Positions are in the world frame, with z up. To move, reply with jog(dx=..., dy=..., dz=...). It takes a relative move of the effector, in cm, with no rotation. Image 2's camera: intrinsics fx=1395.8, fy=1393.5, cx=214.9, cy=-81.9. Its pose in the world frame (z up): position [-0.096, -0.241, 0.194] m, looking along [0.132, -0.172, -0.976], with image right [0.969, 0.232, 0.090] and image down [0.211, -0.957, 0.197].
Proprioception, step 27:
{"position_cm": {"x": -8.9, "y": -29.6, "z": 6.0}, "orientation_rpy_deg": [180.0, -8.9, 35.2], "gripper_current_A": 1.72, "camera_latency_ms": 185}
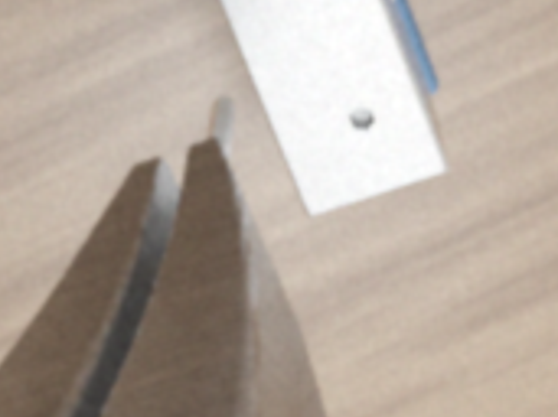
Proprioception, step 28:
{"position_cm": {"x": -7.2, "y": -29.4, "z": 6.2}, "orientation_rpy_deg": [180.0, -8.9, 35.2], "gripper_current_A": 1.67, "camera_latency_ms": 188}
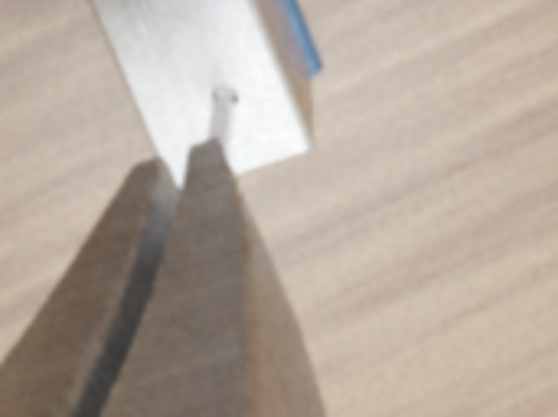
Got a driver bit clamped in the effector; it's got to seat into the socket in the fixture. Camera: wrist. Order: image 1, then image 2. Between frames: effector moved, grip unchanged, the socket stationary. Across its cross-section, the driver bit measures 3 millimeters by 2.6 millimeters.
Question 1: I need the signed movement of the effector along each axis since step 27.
{"x": 1.7, "y": 0.2, "z": 0.2}
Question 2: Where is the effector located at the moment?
{"x": -7.2, "y": -29.4, "z": 6.2}
